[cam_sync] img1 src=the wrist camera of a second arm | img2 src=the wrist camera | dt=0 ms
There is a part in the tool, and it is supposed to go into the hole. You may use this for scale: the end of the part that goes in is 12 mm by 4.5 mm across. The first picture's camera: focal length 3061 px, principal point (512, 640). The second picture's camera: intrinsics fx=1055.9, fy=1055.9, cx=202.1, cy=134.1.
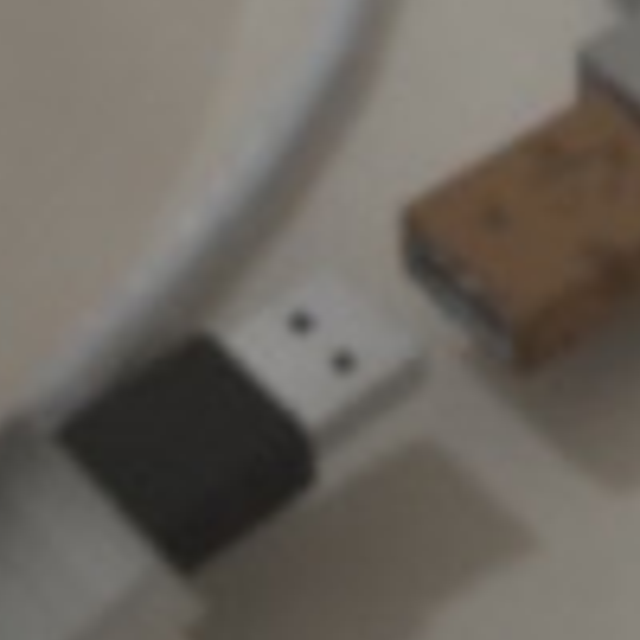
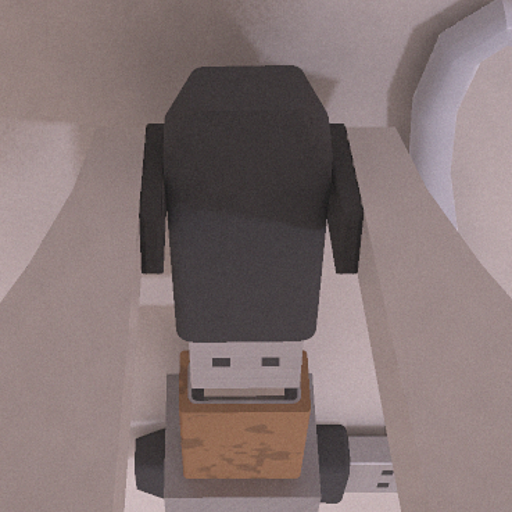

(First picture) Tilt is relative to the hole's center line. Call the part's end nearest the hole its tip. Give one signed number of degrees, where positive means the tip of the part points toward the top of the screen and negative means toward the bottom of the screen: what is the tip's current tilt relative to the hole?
3.1

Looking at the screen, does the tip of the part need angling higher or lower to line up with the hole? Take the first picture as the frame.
Lower

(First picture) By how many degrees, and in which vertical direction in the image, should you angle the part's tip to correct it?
3.1° down

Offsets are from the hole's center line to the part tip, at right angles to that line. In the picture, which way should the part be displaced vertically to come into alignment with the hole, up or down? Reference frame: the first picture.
Down

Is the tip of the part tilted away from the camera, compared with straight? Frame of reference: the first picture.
No

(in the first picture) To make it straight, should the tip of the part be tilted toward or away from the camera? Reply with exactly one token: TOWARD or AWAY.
AWAY

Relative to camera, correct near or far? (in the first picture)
Far

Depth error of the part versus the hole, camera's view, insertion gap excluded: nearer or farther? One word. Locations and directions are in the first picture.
nearer
